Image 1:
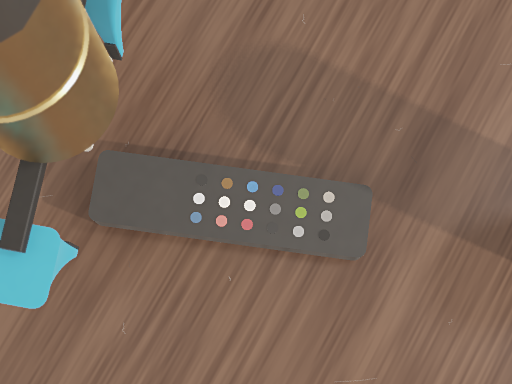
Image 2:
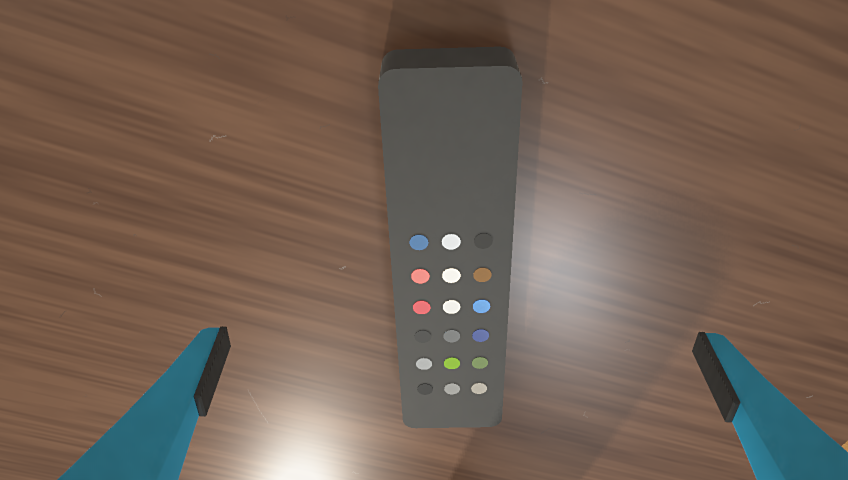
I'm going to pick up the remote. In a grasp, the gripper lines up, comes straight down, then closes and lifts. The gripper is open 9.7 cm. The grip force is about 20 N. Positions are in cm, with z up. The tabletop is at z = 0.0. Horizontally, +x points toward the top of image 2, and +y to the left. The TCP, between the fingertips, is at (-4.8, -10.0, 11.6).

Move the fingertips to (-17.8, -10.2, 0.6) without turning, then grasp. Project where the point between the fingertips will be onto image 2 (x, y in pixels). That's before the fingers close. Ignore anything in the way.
(446, 375)

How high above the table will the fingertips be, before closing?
0.6 cm

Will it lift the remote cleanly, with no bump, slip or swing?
Yes.
